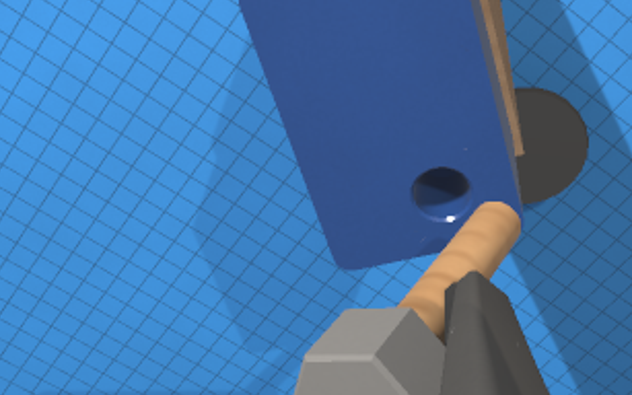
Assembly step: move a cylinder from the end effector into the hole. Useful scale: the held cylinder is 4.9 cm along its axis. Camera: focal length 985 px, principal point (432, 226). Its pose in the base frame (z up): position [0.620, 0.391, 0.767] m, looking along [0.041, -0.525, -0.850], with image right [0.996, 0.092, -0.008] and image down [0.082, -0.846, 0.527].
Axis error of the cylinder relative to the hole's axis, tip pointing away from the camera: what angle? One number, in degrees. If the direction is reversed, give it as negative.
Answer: +7

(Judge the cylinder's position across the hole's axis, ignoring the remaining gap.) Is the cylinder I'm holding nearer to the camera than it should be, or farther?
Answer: It's nearer than it should be.

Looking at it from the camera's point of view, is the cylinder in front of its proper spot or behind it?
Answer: front

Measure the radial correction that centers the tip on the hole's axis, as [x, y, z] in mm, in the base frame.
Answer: [-7.1, -8.7, 0.0]

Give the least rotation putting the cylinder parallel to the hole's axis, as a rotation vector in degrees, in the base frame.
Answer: [4, 21, 0]

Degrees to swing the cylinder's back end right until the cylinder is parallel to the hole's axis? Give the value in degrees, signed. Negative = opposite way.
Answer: +20

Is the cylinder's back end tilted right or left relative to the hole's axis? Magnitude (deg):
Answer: left, 20°

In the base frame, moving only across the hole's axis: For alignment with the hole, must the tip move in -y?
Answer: yes

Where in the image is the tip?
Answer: (496, 224)

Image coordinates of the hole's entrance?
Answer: (442, 194)

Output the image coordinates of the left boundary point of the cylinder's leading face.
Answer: (472, 222)

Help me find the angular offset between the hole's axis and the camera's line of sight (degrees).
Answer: 30°

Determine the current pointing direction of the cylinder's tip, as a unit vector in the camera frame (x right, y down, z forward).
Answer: [0.35, -0.40, 0.84]

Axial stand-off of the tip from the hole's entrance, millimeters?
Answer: 22.4 mm

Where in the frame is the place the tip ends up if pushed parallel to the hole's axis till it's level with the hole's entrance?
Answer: (490, 153)

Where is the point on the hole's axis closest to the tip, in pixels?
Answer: (442, 269)
